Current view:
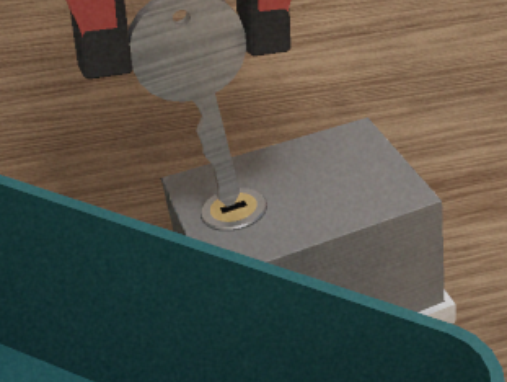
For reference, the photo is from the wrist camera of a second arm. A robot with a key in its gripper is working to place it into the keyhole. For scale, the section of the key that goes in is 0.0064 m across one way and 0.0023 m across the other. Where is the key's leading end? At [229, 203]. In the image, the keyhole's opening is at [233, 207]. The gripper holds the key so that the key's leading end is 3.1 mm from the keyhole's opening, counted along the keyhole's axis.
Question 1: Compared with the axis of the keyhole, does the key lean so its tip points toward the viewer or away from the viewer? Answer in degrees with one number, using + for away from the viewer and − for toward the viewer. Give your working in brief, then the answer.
If it were straight, the key would be seen about 54° from end-on
It's seen about 53° from end-on
Its tail end leans 54 - 53 = 1° toward the viewer, so its tip points away from the viewer
Answer: 1
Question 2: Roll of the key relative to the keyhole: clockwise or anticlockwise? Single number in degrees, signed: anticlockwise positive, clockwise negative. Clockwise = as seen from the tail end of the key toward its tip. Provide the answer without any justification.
1
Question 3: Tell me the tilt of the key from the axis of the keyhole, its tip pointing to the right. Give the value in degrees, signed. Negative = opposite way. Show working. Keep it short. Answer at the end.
Tip at [229, 203]
50 mm back along its center line: [184, 33]
If it were straight, that would be at [196, 31]
The difference has a component of 12.0 px to the left
At about 4.5 px/mm, that's 12.0 / 4.5 = 2.7 mm
Its tail end leans asin(2.7 / 50) = 3° that way, so its tip points to the right
Answer: 3
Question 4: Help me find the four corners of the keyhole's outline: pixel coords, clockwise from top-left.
[219, 208], [244, 200], [247, 205], [222, 214]
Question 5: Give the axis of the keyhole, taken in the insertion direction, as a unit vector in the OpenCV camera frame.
[0.02, 0.84, 0.54]
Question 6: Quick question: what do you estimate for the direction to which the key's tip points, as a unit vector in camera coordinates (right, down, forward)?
[0.07, 0.83, 0.55]
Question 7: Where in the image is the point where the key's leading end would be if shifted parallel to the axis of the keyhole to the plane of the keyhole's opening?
[231, 212]
